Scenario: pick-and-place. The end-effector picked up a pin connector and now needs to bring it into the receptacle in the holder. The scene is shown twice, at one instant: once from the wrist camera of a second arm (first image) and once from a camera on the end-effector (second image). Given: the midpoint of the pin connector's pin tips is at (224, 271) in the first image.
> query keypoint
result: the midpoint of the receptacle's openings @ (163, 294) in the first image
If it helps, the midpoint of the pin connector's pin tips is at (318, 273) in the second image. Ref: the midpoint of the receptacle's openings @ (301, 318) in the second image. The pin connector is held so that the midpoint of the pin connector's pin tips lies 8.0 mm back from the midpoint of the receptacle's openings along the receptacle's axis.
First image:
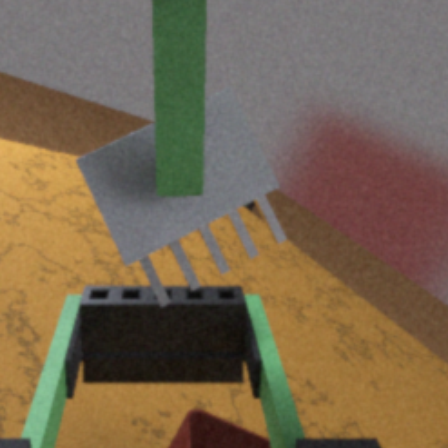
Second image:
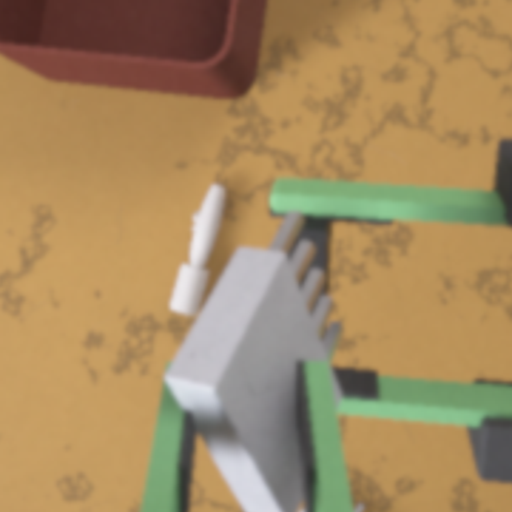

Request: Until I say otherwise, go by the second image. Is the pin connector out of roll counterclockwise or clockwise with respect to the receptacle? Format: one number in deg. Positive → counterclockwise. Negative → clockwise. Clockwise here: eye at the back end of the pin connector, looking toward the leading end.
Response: +12
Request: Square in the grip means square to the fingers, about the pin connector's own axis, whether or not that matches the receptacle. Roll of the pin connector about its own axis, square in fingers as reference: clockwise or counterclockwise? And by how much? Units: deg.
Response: Counterclockwise, 19°
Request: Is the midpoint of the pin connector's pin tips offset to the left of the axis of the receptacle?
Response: No
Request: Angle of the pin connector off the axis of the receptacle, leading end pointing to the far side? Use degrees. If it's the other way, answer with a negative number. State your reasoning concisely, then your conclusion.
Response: Leading end at (318, 273)
30 mm back along its center line: (255, 408)
If it were straight, that would be at (301, 358)
The difference has a component of 74.9 px to the far side
At about 5.3 px/mm, that's 74.9 / 5.3 = 14.1 mm
Its back end leans asin(14.1 / 30) = 28° that way, so its leading end points to the near side
So: -28
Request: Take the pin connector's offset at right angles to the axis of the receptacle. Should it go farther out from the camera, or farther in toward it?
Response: Farther out from the camera, 15.1 mm.
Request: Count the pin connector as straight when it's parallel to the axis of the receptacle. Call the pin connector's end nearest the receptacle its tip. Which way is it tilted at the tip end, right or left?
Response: right
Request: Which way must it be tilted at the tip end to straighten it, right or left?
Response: left
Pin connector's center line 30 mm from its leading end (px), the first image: (169, 159)
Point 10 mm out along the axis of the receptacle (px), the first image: (163, 257)
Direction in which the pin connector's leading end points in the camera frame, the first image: [0.44, 0.90, -0.06]
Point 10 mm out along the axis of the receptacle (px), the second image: (296, 344)
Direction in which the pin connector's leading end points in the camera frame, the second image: [0.41, -0.62, 0.67]
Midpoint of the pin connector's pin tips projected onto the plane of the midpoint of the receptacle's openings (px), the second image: (322, 256)
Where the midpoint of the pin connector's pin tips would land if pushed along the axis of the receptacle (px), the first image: (223, 301)
